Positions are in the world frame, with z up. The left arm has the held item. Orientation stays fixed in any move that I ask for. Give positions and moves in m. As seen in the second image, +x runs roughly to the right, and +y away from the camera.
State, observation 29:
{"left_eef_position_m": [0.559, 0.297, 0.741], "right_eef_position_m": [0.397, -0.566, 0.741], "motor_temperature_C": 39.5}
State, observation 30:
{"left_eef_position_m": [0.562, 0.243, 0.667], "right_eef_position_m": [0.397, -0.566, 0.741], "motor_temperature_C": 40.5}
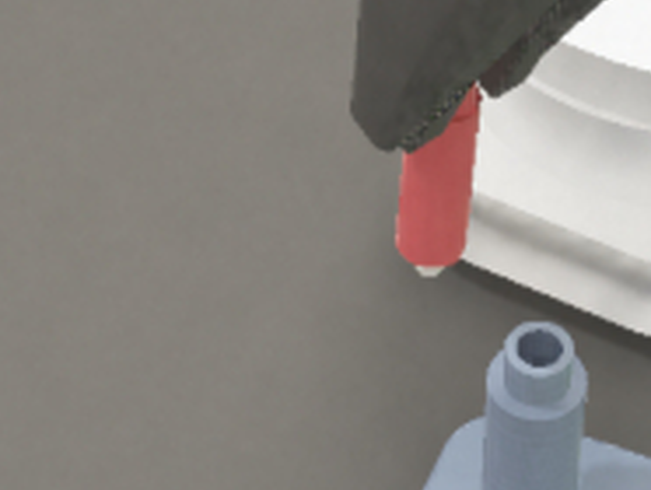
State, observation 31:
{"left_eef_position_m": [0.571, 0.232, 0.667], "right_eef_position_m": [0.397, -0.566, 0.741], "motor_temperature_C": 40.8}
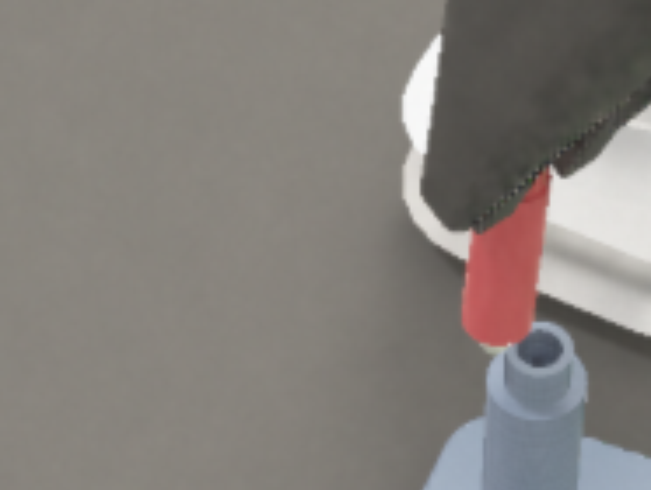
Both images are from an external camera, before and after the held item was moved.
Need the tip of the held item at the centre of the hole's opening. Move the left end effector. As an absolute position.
[0.577, 0.232, 0.667]
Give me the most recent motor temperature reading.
40.8 C
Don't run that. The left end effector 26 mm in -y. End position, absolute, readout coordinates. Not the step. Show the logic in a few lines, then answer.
Now at [0.571, 0.232, 0.667]
Move by [0.000, -0.026, 0.000]
x: 0.571 + 0.000 = 0.571
y: 0.232 - 0.026 = 0.206
z: 0.667 + 0.000 = 0.667
Answer: [0.571, 0.206, 0.667]
